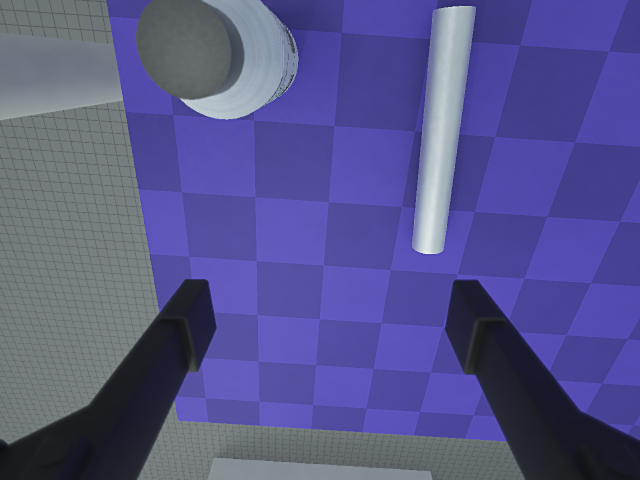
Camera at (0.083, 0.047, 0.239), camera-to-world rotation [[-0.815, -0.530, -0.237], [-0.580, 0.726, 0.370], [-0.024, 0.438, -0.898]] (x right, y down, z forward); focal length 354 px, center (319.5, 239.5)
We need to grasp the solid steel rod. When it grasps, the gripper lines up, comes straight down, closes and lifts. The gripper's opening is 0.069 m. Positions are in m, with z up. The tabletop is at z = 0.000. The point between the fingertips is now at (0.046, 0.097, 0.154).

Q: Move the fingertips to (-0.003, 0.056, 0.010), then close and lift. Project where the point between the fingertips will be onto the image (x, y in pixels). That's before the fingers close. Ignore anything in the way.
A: (427, 166)

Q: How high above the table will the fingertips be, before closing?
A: 0.010 m

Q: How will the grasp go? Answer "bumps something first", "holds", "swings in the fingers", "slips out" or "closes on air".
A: holds

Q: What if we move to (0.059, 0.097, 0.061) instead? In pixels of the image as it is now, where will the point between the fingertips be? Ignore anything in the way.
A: (309, 185)

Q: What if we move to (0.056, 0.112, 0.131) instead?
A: (284, 279)

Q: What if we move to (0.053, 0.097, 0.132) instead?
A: (313, 257)
